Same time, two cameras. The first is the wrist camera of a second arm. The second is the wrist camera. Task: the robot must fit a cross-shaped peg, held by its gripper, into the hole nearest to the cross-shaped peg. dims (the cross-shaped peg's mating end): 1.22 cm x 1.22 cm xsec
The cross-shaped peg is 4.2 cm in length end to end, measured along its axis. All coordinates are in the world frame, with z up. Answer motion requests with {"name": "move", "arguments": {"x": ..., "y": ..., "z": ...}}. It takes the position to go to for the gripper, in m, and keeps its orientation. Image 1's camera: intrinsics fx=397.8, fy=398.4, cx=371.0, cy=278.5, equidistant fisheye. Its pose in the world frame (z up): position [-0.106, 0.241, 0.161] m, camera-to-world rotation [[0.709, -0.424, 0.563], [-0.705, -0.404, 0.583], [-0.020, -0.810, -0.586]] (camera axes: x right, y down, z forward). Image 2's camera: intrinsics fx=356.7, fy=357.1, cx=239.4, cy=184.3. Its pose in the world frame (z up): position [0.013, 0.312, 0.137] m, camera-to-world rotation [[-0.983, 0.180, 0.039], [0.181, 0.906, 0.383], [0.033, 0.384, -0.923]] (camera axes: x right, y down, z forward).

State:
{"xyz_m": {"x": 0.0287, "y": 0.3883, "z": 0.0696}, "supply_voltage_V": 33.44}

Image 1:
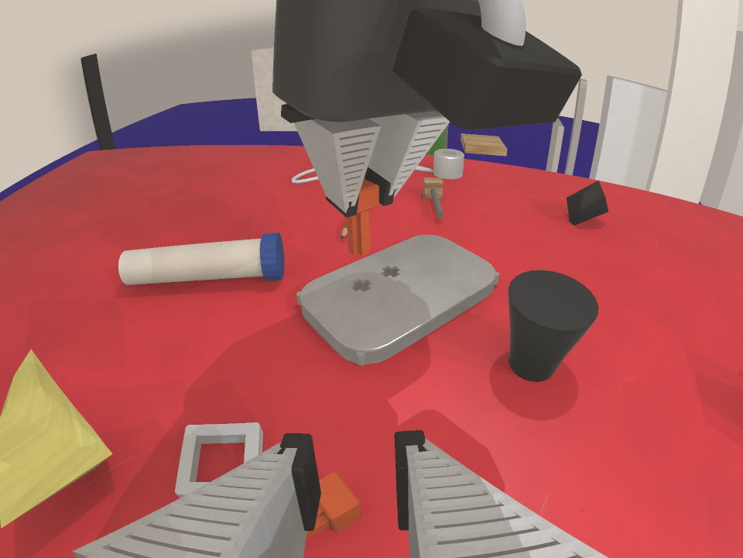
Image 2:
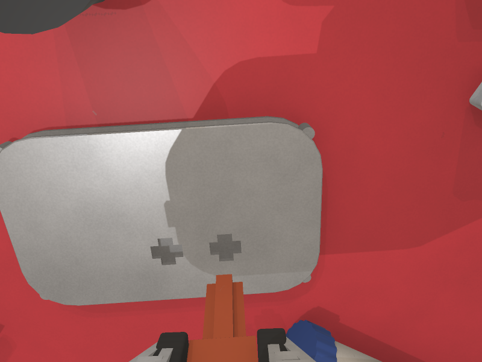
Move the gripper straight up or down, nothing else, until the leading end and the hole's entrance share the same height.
{"name": "move", "arguments": {"x": 0.0287, "y": 0.3883, "z": 0.0441}}
